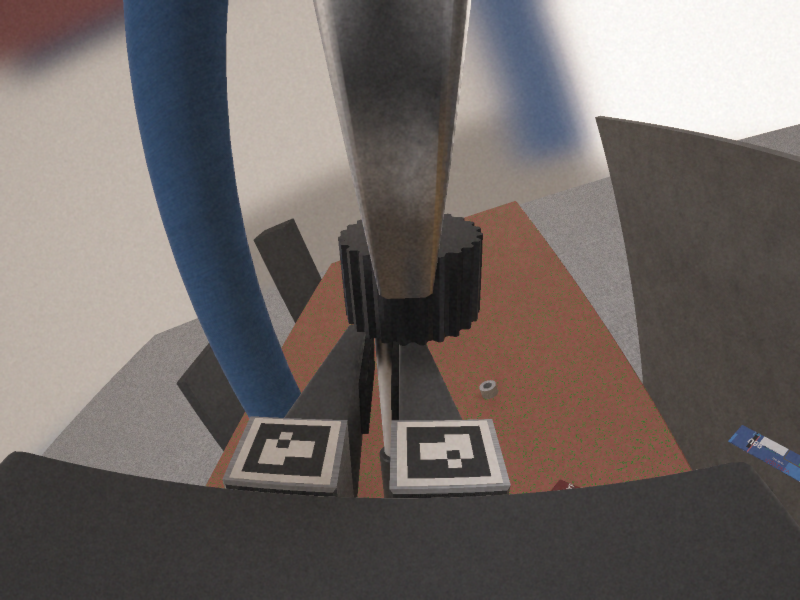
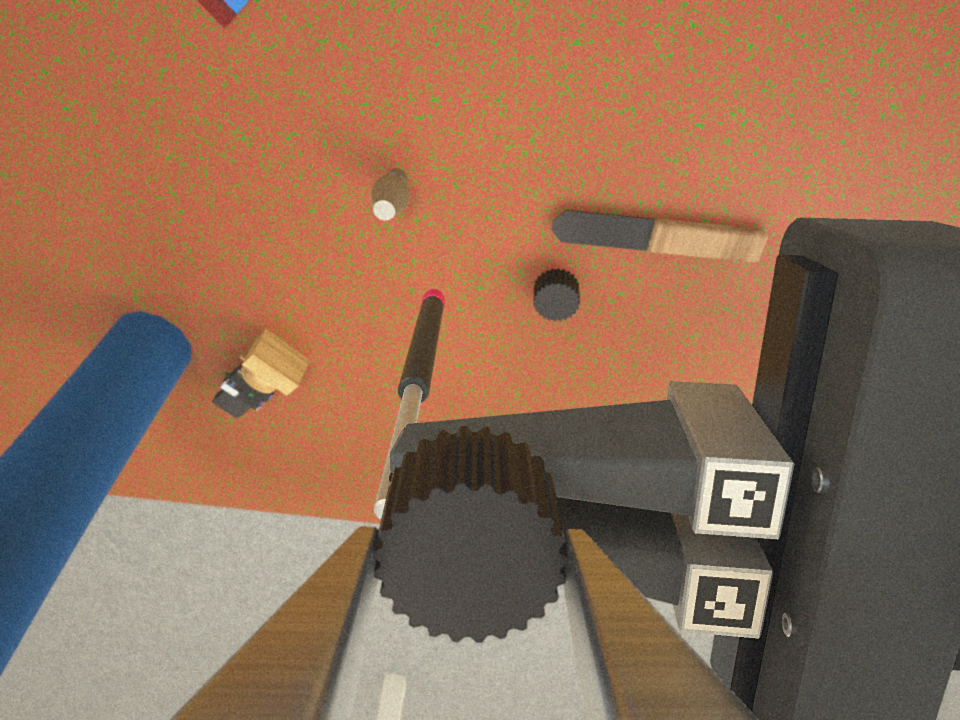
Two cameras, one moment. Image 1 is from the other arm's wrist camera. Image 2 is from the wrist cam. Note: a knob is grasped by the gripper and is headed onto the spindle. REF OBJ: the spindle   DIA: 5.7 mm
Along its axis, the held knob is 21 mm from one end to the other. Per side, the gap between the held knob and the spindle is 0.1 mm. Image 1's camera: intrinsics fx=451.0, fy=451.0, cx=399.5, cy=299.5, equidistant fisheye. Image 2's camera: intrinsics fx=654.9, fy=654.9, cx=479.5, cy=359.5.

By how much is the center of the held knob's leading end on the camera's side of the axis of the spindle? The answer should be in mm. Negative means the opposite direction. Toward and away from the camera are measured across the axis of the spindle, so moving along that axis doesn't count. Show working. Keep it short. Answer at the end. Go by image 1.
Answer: Image 1: leading end at (412, 308), spindle at (381, 305)
Image 2: leading end at (471, 500), spindle at (386, 511)
Let g be the gap along the axis, d the offset away from image 1's camera, and s the offset to the right in image 1
s ≈ 8.6 mm
In image 1 it looks -1.3 mm out along the axis: 0.88 g + 0.48 d - 0.02 s = -1.3
In image 2 it looks 16.3 mm across the axis (right is positive): -0.97 d - 0.25 s = 16.3
Solving: g = 9.1 mm, d = -19.0 mm
=> 19.0
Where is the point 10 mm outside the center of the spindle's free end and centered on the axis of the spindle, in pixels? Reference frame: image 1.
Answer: (379, 275)
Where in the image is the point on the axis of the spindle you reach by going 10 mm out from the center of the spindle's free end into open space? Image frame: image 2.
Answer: (380, 539)
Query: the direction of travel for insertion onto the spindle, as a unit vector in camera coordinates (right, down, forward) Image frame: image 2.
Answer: [0.00, -0.37, 0.93]
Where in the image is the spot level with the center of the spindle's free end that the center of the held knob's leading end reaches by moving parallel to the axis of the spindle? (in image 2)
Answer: (472, 476)
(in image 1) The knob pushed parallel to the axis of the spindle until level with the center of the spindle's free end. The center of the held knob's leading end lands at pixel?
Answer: (413, 338)
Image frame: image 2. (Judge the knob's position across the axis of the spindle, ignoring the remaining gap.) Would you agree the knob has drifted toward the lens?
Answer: Yes
